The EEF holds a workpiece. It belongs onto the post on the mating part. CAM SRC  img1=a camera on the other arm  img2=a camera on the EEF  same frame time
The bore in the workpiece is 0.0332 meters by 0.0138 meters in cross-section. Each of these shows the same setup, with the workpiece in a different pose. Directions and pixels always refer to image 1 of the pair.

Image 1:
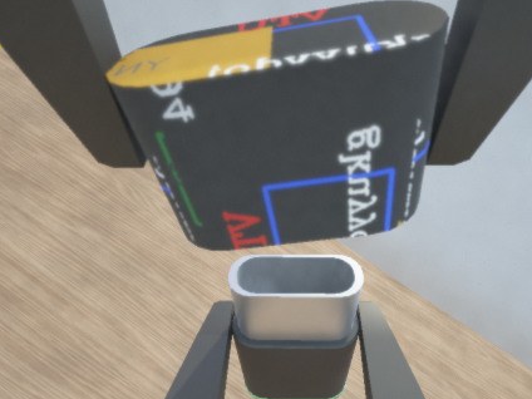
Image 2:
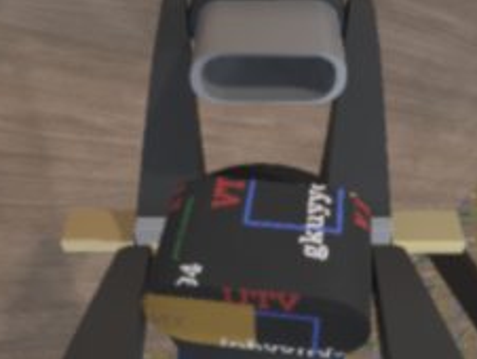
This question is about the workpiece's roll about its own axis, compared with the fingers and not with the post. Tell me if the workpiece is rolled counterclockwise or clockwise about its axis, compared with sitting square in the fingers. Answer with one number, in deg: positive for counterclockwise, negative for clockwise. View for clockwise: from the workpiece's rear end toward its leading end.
1

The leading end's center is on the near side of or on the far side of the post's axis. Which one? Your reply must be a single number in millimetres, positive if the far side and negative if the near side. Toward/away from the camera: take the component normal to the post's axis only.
-9.6

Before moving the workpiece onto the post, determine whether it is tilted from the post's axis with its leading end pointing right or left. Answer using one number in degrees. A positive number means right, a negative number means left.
8

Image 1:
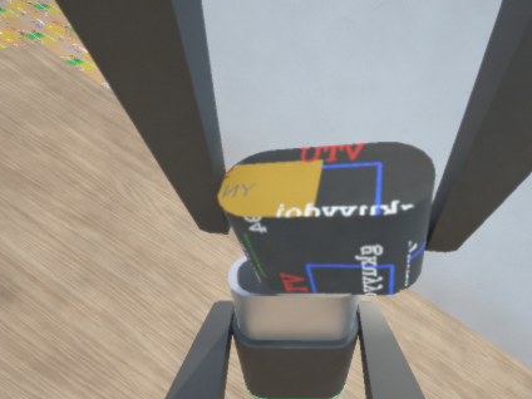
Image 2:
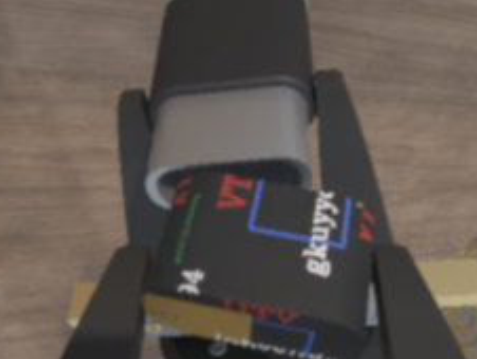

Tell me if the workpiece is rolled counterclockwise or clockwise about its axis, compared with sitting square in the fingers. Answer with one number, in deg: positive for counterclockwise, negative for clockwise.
-3

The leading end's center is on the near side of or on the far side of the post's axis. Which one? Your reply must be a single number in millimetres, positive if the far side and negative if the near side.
-0.4

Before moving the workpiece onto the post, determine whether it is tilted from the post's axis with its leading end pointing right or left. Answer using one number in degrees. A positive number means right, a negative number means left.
11

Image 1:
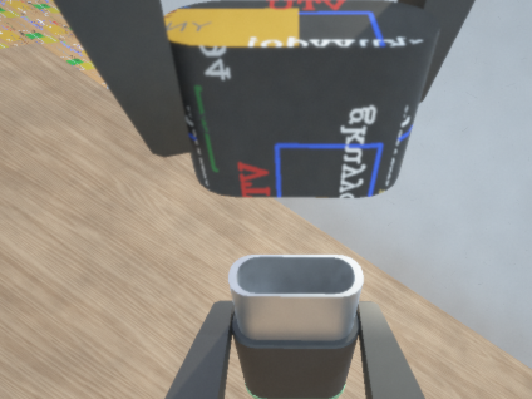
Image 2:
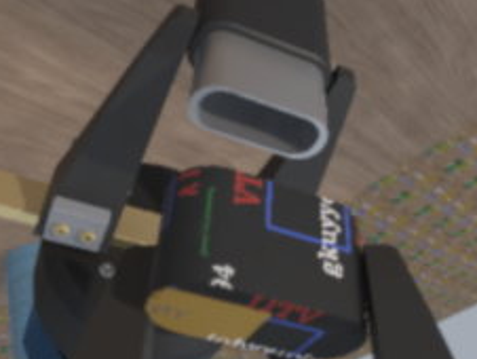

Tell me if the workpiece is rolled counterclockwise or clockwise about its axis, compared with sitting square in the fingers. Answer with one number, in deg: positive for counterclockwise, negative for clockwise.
-24

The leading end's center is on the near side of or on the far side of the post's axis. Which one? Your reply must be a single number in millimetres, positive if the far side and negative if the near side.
3.2

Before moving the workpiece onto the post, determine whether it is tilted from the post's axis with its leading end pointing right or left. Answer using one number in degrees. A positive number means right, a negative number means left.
0

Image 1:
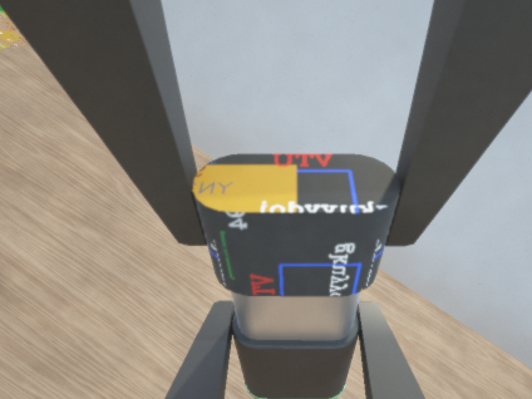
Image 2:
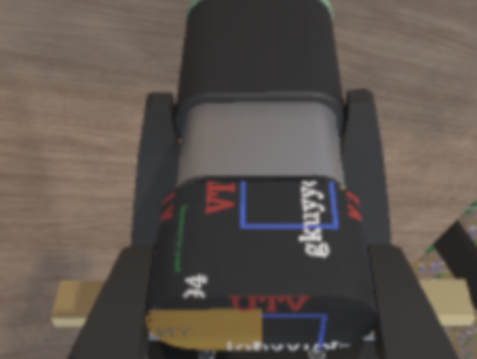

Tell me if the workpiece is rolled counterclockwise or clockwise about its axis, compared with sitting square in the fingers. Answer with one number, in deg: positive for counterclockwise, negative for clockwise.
0

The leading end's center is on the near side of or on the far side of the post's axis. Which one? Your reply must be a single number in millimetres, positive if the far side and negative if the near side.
0.0

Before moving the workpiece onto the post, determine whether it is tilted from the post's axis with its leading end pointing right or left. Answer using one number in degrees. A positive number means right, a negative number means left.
0

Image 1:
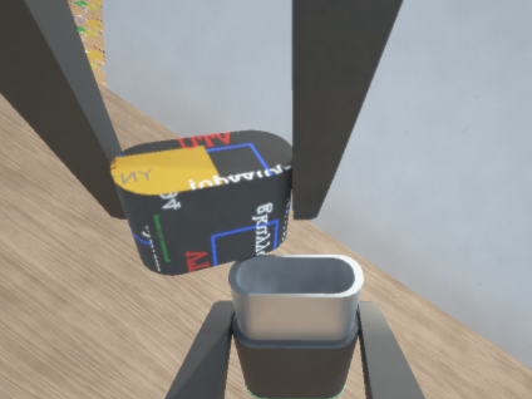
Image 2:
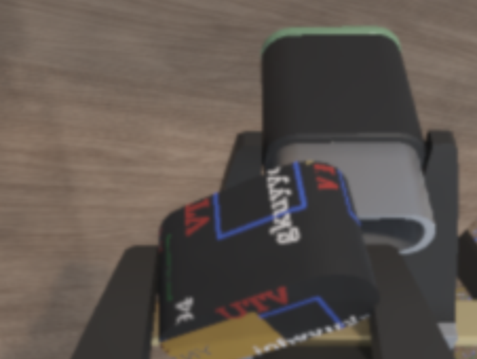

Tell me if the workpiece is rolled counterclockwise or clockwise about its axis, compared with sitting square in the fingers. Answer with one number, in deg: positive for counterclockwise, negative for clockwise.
25

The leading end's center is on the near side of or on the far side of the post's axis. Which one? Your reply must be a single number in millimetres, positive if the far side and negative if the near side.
13.6

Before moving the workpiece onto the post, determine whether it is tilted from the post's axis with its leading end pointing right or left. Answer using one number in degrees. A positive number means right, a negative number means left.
-6

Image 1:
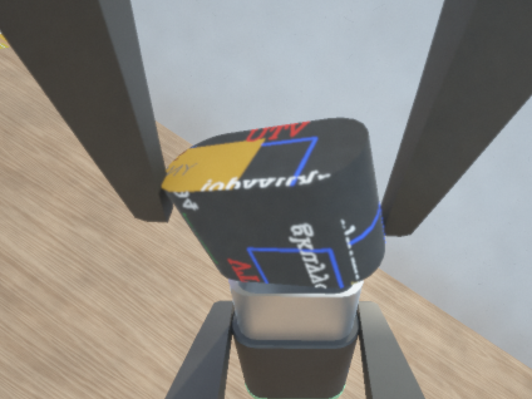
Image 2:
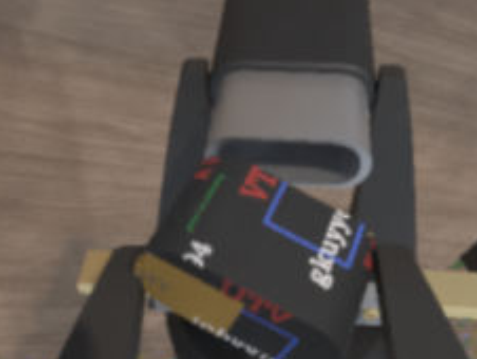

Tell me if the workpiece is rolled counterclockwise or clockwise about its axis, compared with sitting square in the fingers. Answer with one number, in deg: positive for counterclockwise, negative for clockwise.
-19

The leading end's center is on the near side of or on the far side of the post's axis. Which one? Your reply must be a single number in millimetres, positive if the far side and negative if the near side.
-3.0

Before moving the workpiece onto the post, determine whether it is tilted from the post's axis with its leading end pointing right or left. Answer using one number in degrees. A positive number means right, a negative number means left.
17
